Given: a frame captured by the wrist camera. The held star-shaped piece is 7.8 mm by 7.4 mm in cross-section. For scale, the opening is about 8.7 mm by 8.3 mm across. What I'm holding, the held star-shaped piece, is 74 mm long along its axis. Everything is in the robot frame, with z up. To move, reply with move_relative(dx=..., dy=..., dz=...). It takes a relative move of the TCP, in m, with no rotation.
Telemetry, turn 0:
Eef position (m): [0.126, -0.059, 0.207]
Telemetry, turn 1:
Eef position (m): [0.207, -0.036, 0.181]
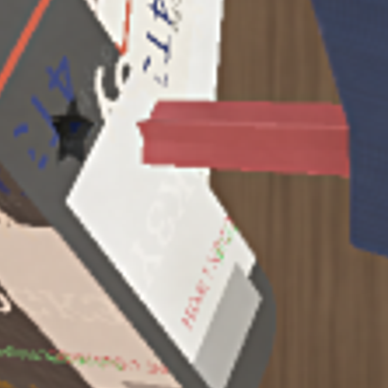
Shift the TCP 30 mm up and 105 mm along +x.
move_relative(dx=0.105, dy=0.000, dz=0.030)

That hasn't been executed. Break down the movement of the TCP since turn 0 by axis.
[0.081, 0.023, -0.026]
